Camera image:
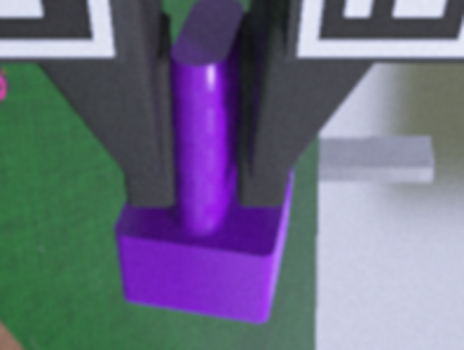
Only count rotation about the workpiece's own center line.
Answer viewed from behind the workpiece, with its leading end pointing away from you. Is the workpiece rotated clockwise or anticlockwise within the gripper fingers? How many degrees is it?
12 degrees clockwise

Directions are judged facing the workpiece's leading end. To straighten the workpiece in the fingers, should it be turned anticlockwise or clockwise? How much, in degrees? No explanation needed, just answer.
12 degrees clockwise
